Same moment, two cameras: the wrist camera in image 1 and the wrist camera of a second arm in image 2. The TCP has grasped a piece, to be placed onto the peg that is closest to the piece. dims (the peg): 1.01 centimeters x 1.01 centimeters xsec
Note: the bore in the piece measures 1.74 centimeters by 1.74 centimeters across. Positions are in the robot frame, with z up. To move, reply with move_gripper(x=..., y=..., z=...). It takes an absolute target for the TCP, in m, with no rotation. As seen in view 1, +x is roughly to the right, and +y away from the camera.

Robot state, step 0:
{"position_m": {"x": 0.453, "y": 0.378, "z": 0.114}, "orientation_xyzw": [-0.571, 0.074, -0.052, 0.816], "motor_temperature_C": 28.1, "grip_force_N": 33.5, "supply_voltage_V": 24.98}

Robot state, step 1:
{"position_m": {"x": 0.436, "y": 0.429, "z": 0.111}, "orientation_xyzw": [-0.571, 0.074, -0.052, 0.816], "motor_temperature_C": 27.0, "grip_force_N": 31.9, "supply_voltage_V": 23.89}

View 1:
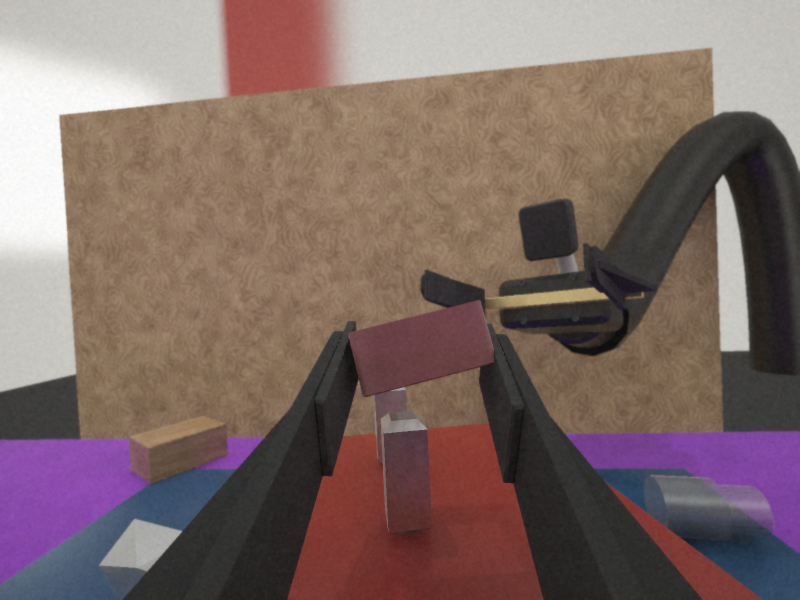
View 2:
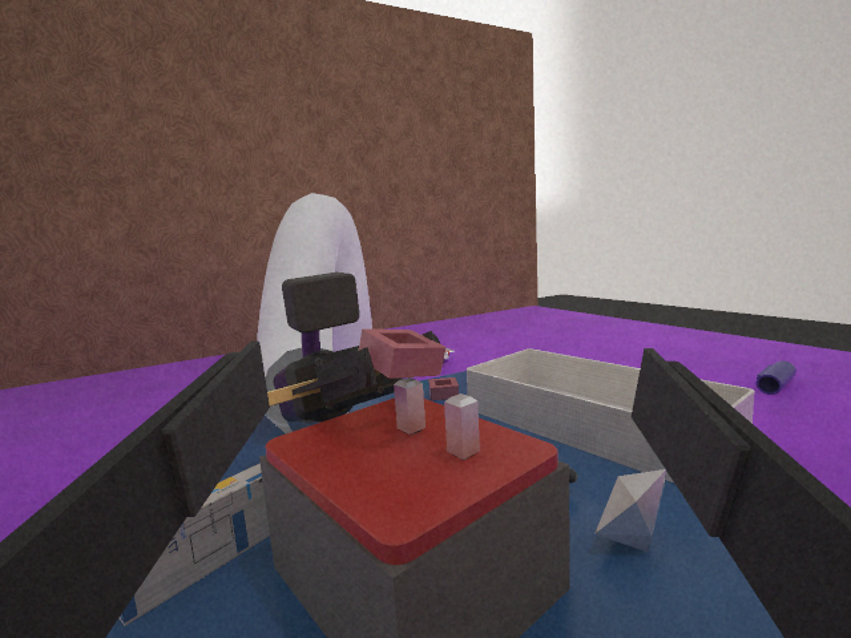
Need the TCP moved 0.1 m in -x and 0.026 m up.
move_gripper(x=0.336, y=0.429, z=0.137)
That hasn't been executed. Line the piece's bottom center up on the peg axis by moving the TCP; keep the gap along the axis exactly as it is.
move_gripper(x=0.430, y=0.427, z=0.111)
